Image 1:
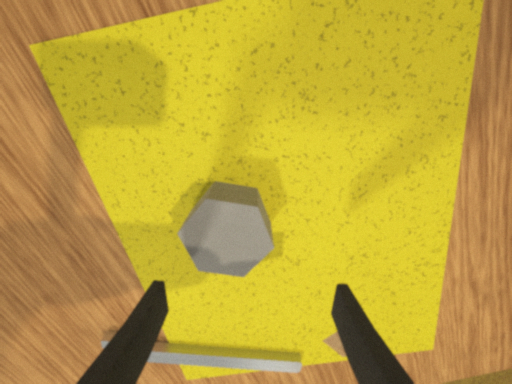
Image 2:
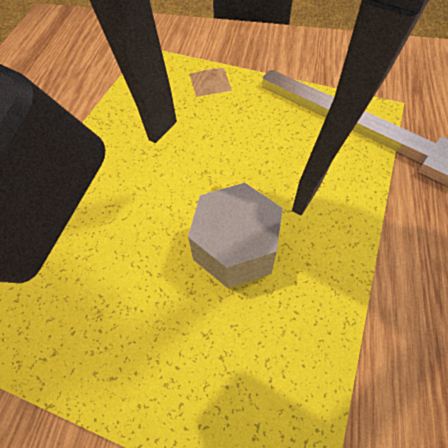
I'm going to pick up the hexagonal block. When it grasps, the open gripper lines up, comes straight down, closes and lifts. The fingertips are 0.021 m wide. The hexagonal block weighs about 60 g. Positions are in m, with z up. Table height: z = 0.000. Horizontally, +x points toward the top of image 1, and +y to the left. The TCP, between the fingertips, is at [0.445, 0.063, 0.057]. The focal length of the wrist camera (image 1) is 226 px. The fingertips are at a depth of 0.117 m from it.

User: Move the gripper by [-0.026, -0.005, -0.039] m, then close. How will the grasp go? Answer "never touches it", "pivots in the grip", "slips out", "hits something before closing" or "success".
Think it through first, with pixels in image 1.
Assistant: Open fingertips: [198, 281] and [318, 283]
Their height above the table: 0.017 m
Way in: clear.
Between the pads: nothing. They close 0.006 m to the side of it.
Answer: never touches it
